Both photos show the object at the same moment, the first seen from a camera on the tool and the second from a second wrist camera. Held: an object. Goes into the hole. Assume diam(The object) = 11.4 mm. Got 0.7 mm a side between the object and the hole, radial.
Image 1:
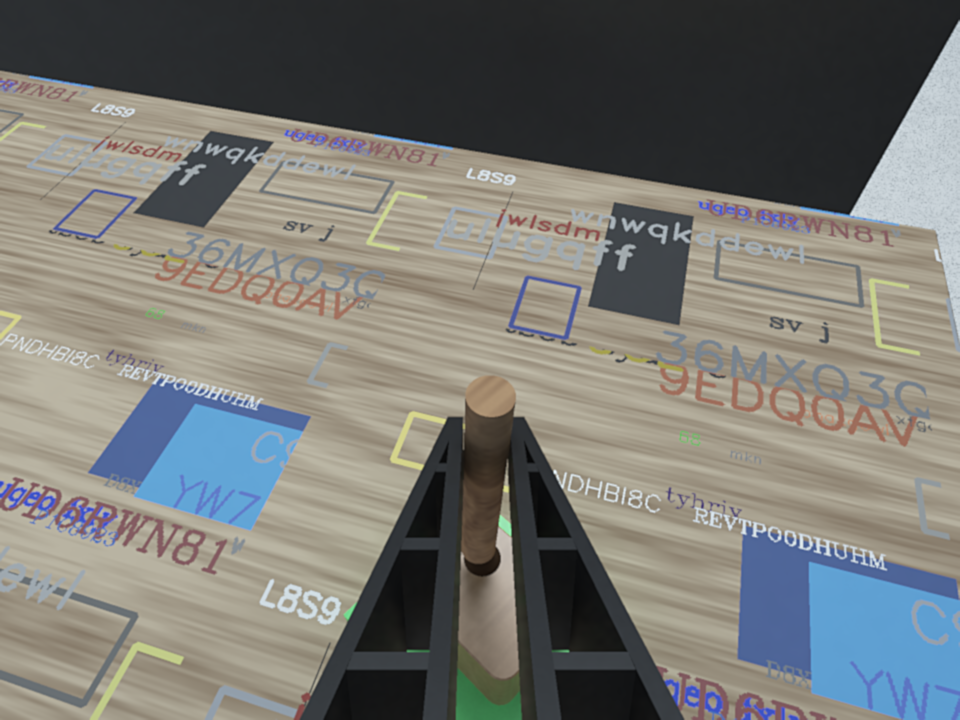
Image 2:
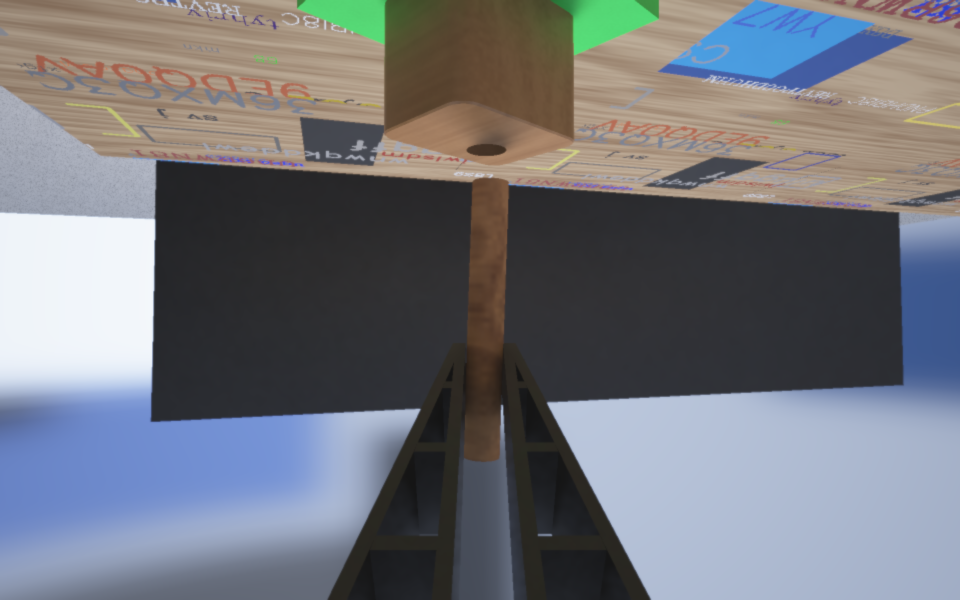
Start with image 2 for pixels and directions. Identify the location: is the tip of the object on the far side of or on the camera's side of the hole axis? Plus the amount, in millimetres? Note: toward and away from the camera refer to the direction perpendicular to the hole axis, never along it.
0 mm
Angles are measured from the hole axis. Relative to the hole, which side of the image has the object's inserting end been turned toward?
Right
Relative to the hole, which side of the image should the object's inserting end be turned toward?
Left
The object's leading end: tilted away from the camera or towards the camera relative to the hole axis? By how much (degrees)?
towards, 0.2 deg
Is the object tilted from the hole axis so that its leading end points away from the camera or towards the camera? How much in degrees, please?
towards, 0.2 deg
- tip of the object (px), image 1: (478, 546)
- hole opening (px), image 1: (482, 558)
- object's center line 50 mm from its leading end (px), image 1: (484, 473)
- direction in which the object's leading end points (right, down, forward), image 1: [-0.03, 0.62, 0.79]
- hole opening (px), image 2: (486, 150)
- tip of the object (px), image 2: (490, 182)
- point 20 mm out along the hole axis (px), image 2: (486, 213)
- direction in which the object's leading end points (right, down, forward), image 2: [0.03, -1.00, 0.03]
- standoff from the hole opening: 10 mm
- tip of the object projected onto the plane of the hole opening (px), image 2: (490, 150)
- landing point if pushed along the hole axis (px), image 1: (478, 558)
